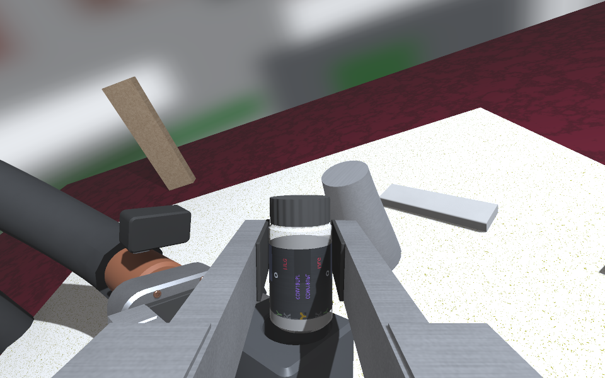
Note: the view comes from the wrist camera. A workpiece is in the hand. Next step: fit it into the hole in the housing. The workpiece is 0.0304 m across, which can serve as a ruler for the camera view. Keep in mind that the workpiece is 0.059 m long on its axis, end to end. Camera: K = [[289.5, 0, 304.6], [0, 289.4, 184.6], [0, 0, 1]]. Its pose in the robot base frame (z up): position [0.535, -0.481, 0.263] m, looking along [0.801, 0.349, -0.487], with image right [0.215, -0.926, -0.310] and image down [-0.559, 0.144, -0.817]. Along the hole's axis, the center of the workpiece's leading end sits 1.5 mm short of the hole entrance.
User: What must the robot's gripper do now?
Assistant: Shift the workpiece 2.4 mm to the left and 1.3 mm toward the viewer. Then slide it straight in.
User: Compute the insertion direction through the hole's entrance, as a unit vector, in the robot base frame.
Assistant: [-0.51, 0.17, -0.84]
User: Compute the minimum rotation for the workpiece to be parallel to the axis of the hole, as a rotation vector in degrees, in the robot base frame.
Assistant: [1, -1, -1]
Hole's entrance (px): [296, 323]
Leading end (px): [301, 318]
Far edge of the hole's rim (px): [296, 306]
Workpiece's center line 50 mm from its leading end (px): [300, 216]
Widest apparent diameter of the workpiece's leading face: 54 px
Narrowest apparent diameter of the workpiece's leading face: 27 px
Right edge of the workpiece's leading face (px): [328, 317]
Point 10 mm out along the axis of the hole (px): [296, 302]
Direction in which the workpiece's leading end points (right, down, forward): [0.01, 1.00, 0.04]
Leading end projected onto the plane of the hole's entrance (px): [301, 321]
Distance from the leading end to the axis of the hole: 2.7 mm
